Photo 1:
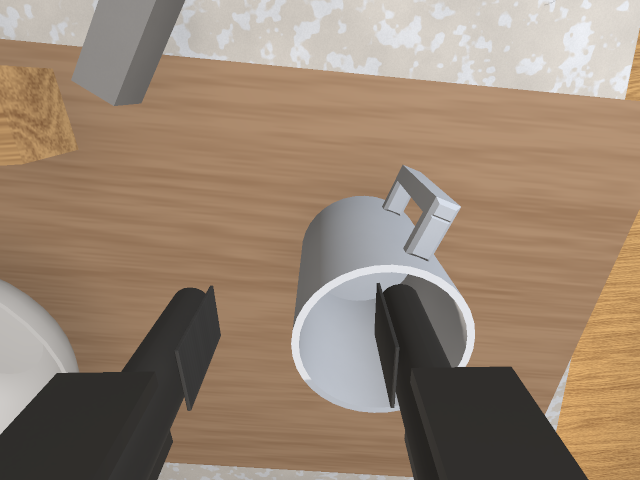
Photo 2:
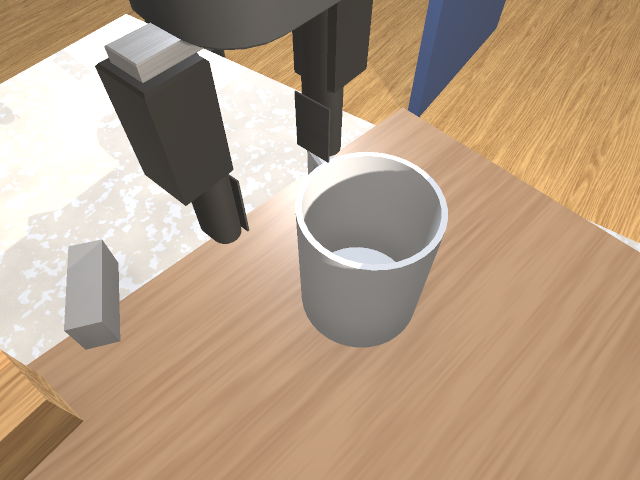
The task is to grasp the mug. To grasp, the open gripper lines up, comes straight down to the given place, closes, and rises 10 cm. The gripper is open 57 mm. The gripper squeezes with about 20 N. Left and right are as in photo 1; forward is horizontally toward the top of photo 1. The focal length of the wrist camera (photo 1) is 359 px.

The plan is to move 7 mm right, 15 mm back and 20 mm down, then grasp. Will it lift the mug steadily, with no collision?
No
